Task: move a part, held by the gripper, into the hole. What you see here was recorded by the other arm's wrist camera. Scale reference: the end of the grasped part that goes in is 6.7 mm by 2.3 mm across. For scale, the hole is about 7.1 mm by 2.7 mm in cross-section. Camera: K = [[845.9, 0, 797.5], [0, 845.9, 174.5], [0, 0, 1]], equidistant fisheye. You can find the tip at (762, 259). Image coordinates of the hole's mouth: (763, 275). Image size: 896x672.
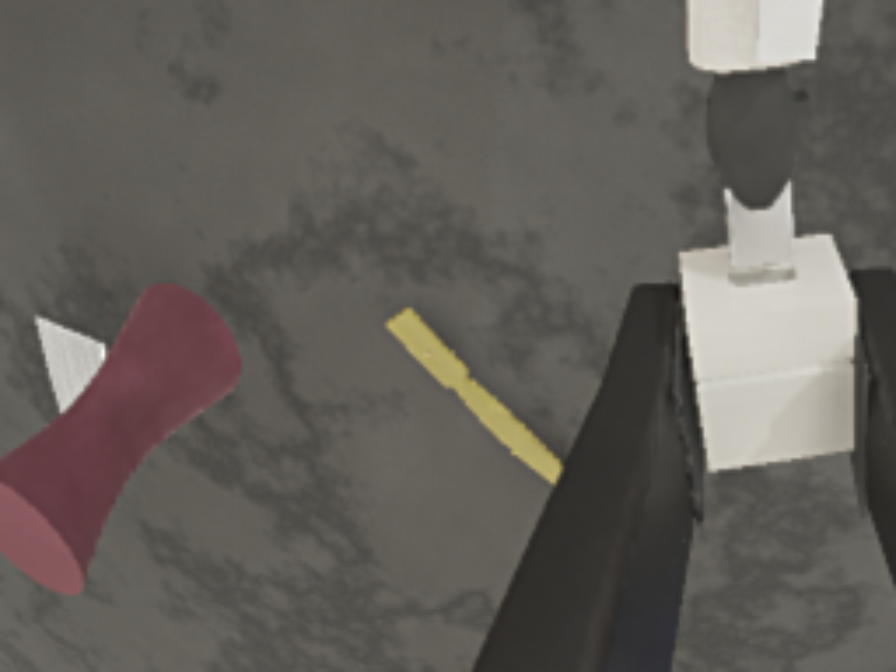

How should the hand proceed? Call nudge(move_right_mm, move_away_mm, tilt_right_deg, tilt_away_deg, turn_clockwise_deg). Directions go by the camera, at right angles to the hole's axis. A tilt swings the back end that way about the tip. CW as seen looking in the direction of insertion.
nudge(0.0, 0.0, 0, -1, 0)
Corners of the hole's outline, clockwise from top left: (729, 272), (793, 264), (797, 278), (732, 286)
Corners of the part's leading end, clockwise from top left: (730, 257), (791, 249), (795, 261), (732, 269)
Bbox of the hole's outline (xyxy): [729, 264, 797, 286]
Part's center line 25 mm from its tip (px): (746, 36)
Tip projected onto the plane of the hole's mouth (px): (763, 275)
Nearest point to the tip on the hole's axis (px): (762, 259)
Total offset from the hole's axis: 0.0 mm
